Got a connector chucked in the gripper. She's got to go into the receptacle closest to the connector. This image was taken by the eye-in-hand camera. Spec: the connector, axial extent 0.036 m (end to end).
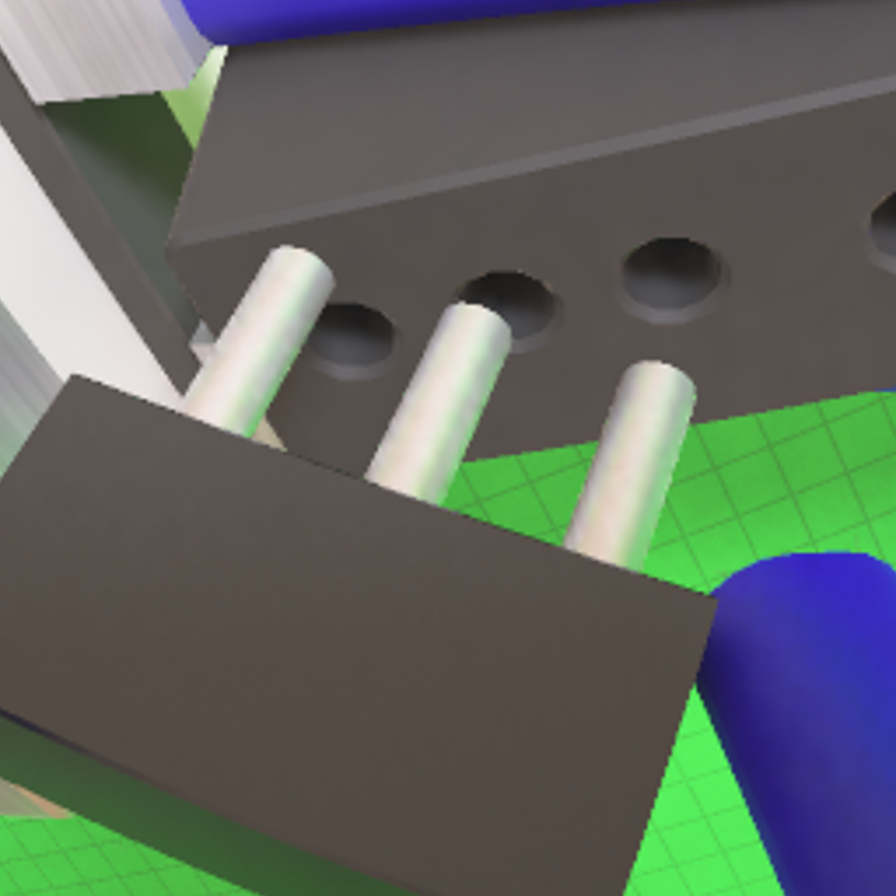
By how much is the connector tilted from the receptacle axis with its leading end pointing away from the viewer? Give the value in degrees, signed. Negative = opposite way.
-4
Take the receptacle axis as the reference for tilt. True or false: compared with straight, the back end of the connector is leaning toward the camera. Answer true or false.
false
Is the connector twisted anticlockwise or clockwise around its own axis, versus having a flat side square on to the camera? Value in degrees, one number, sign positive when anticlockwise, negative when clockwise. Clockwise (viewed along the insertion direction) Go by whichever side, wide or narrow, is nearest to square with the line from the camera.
10
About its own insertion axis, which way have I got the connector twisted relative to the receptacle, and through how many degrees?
Clockwise, through 23 degrees.
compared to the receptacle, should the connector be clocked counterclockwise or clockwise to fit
counterclockwise
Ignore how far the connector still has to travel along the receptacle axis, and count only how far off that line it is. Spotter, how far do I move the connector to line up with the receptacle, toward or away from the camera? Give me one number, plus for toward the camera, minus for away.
-7.4 mm
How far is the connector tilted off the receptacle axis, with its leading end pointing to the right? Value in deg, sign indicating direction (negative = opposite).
16
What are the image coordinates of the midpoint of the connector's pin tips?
[476, 329]
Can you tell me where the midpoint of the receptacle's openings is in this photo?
[505, 313]
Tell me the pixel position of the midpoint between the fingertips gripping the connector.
[310, 628]
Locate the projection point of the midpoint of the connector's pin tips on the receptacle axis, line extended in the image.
[500, 407]
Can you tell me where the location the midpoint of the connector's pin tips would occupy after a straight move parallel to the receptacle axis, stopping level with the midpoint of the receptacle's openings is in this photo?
[483, 236]
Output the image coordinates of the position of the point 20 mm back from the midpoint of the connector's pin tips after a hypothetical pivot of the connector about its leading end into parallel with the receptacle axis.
[453, 600]
